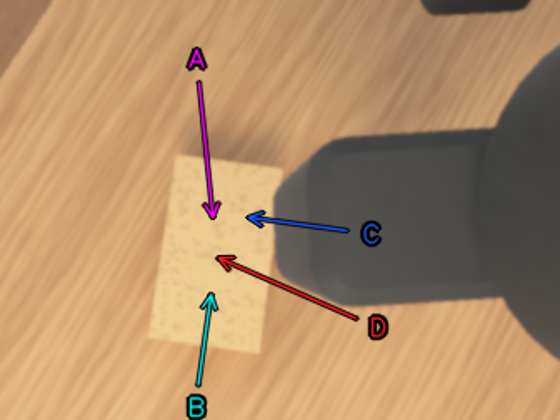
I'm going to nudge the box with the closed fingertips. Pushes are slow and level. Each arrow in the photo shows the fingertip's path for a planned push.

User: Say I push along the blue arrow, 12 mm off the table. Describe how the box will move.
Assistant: It slides, and turns counterclockwise by about 15° (seen from above).
